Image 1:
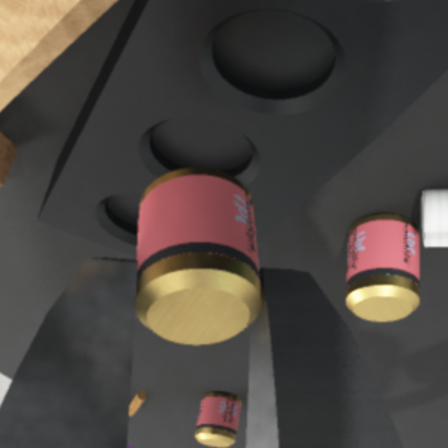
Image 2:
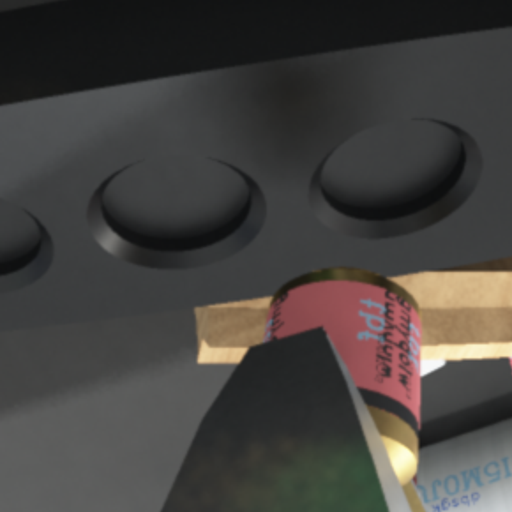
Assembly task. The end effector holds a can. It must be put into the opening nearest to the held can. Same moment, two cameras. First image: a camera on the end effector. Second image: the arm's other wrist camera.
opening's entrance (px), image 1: x=199, y=158
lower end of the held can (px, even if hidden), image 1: x=195, y=200
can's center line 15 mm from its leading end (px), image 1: x=197, y=265
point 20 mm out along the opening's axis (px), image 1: x=183, y=241
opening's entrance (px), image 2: x=397, y=183
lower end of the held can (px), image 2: x=345, y=305
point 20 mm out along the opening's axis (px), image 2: x=429, y=298
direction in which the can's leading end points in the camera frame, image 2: [0.17, -0.68, 0.71]
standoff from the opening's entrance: 17.3 mm
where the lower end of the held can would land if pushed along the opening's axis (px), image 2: x=325, y=205
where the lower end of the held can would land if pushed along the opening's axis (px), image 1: x=209, y=126
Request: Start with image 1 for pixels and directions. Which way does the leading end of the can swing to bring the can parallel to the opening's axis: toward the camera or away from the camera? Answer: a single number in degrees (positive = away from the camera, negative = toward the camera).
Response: -12
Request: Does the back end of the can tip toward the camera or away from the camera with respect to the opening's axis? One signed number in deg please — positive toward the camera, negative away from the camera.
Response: 12
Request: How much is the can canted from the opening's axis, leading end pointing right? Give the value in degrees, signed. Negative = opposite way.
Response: -9
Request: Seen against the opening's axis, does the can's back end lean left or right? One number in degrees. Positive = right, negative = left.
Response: 9
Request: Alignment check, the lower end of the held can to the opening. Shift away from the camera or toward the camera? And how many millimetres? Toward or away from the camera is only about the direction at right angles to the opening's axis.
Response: away, 10.9 mm
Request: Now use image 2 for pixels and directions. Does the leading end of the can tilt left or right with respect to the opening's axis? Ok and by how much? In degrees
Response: right, 13 deg
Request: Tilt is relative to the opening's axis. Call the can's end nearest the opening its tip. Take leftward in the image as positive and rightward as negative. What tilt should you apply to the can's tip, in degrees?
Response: 13°
